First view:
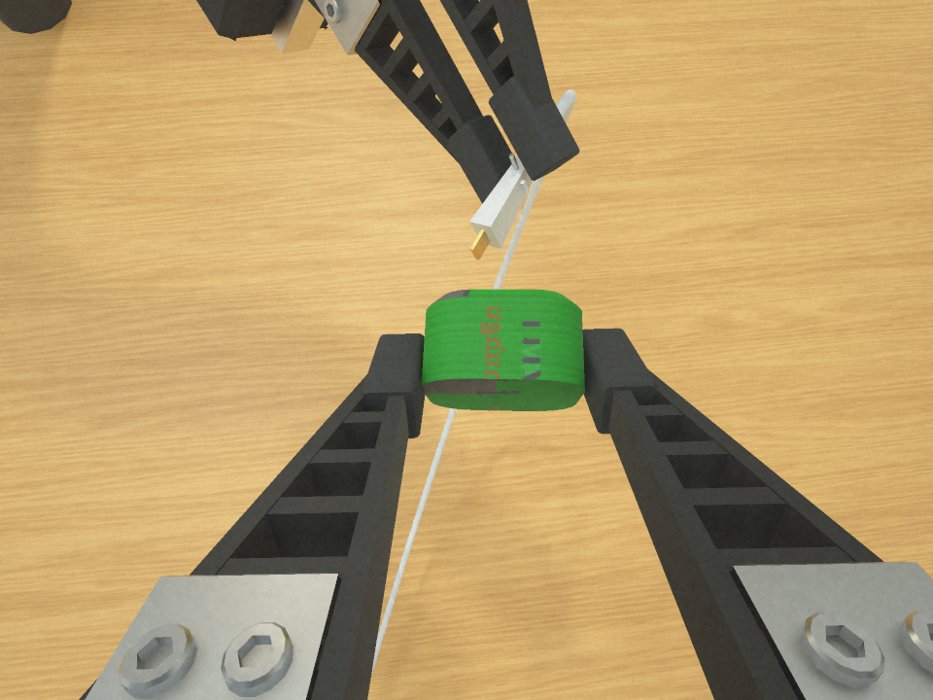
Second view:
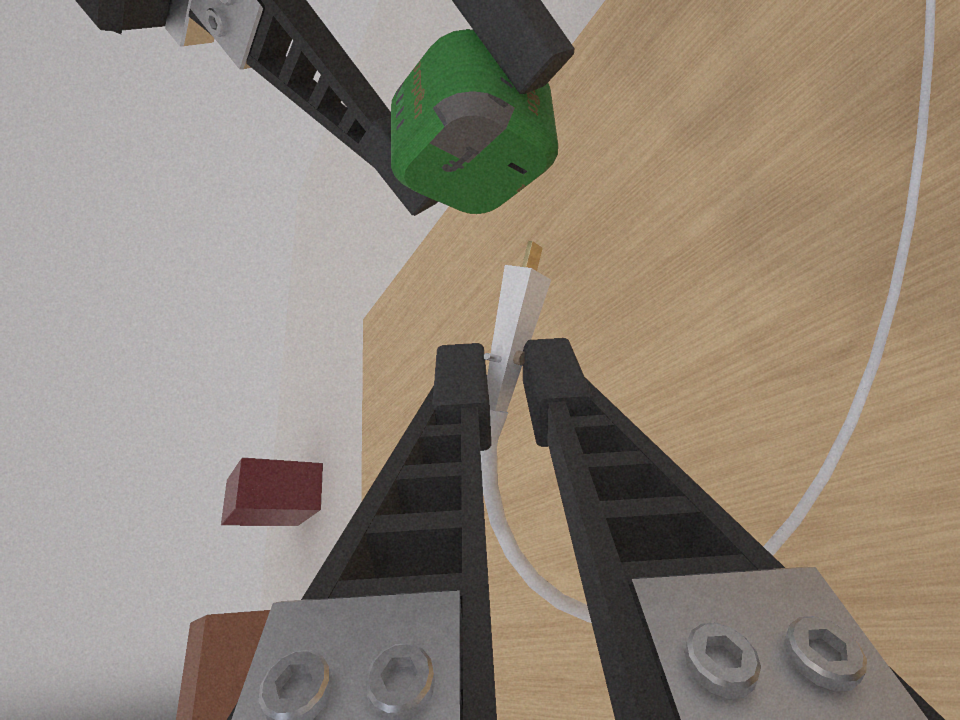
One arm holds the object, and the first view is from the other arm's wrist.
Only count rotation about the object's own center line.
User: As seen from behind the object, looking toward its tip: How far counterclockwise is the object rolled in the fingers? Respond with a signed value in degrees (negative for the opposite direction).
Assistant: 35
